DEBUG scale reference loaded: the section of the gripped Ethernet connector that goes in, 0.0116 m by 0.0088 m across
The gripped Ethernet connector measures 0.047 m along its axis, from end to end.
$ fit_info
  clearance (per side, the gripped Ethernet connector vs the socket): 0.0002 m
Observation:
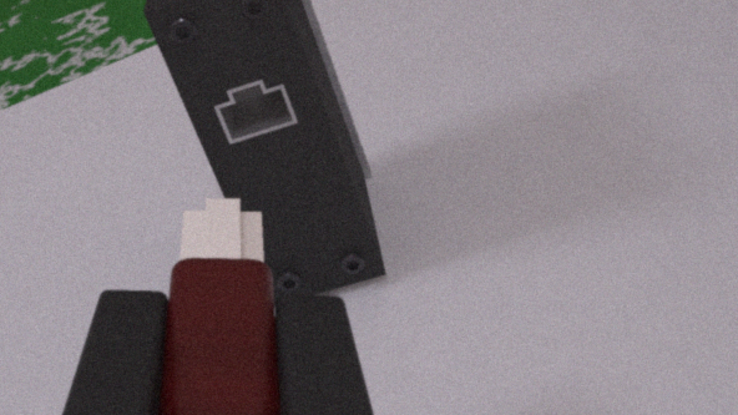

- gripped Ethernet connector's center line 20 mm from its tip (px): [220, 314]
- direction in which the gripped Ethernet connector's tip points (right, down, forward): [0.01, -0.44, 0.90]
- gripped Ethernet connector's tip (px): [222, 228]
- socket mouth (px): [256, 114]
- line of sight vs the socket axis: 28°
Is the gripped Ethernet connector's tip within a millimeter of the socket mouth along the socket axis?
no
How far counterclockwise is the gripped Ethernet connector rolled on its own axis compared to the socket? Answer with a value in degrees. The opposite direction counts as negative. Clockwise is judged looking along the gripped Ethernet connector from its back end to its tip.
-22
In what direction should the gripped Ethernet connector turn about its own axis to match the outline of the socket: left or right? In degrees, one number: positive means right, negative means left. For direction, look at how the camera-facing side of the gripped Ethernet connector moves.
-22
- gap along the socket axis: 37 mm
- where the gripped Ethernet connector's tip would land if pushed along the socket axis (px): [225, 114]
